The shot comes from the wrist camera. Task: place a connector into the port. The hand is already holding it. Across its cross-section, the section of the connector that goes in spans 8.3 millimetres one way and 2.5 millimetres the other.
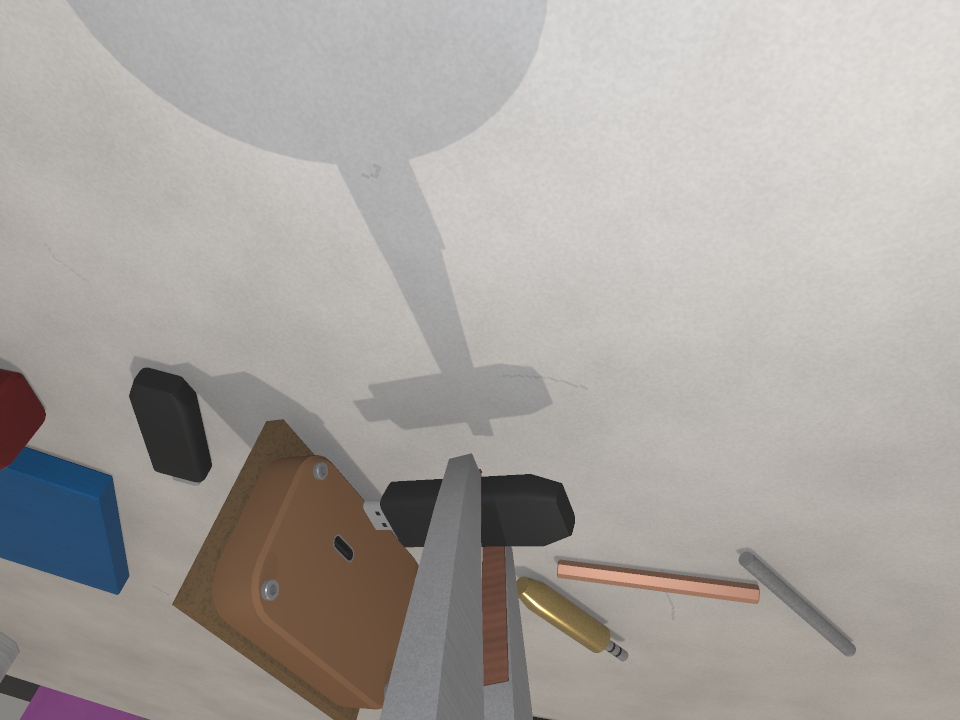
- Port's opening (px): (343, 548)
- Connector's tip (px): (371, 515)
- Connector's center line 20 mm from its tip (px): (448, 513)
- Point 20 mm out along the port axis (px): (413, 546)
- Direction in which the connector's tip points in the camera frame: [-0.89, 0.12, 0.43]
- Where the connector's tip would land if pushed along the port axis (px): (312, 518)
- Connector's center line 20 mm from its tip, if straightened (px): (450, 511)
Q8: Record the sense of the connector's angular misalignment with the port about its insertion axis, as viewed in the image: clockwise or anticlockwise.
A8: clockwise
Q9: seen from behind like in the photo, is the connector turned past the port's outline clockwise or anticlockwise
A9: clockwise
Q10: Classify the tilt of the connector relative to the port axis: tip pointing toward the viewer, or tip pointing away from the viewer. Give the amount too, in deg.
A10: 1° away
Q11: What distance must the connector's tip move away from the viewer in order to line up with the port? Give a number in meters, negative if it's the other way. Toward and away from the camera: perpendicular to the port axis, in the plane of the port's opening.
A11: 0.0123
